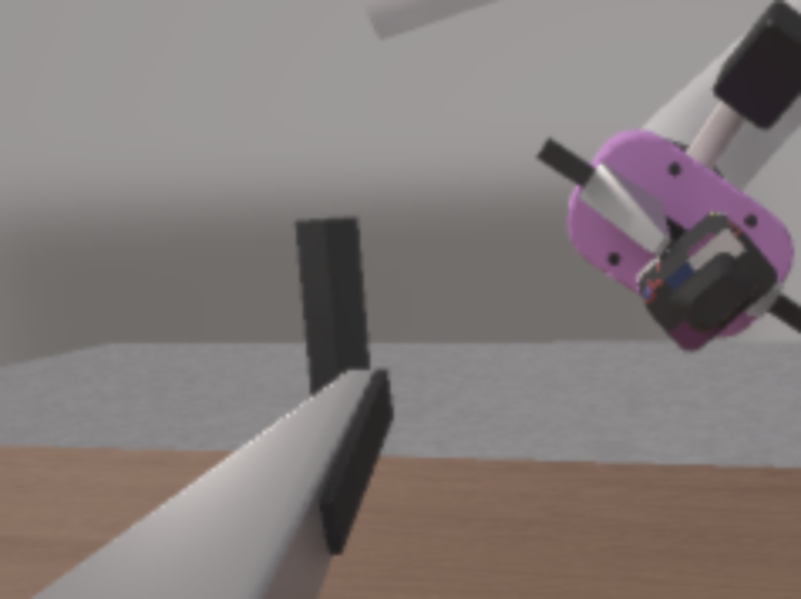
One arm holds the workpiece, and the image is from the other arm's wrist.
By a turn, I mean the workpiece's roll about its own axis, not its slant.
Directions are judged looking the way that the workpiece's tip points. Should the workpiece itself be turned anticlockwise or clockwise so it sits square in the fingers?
clockwise
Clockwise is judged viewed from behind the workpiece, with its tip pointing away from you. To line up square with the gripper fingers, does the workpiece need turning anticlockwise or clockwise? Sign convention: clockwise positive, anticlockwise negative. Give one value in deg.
15
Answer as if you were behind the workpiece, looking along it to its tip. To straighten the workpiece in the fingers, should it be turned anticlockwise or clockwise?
clockwise
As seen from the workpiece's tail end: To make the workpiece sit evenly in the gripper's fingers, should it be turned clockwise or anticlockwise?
clockwise
